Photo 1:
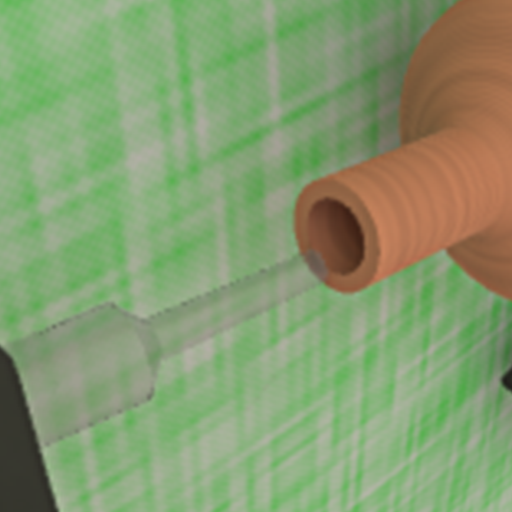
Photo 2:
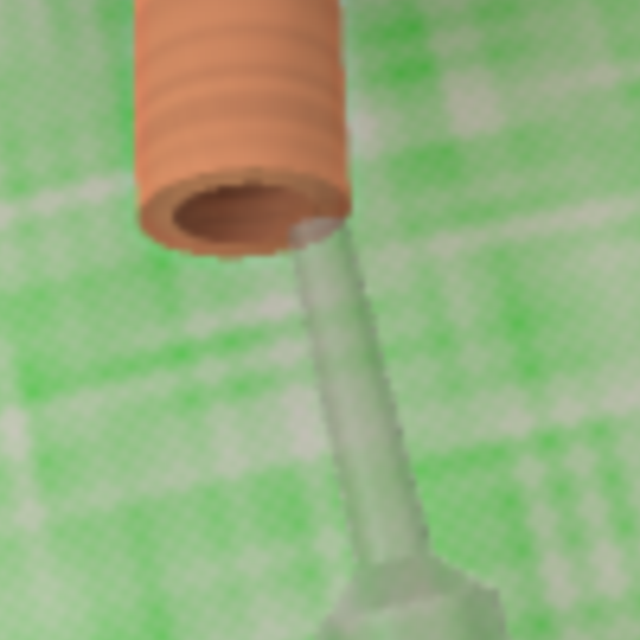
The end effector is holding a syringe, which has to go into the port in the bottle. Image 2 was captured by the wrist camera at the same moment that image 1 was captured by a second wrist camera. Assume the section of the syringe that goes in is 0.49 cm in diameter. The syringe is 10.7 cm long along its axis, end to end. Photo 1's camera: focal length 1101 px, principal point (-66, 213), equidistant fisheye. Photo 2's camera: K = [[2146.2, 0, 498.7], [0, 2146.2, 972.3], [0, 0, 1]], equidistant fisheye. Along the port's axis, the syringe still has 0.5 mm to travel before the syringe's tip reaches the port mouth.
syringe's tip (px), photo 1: (317, 265)
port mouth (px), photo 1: (335, 236)
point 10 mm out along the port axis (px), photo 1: (270, 264)
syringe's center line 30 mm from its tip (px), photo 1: (81, 371)
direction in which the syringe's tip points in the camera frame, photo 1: [0.92, -0.35, 0.19]
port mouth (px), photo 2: (244, 214)
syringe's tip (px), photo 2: (317, 227)
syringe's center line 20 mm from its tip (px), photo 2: (389, 536)
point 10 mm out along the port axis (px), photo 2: (250, 365)
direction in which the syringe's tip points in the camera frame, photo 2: [-0.23, -0.97, -0.08]
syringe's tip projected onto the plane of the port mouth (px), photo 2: (317, 219)
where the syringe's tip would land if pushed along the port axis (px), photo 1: (320, 264)

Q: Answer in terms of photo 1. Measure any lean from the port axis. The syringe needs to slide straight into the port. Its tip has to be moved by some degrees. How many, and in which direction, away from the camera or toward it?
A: 13 degrees, away from the camera.

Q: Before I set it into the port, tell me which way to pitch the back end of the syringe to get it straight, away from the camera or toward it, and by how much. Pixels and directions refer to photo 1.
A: Toward the camera by 13°

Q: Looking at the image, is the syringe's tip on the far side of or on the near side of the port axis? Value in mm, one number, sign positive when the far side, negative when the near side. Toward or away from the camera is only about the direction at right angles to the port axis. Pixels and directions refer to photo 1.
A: 4.1

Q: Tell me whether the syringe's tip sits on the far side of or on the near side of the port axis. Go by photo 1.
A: far side

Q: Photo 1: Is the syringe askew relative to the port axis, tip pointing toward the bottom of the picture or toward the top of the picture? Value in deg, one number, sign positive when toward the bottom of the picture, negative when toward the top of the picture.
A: -1

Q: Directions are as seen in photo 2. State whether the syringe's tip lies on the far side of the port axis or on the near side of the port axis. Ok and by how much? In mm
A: far side, 1.3 mm

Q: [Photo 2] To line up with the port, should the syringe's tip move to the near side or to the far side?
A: near side
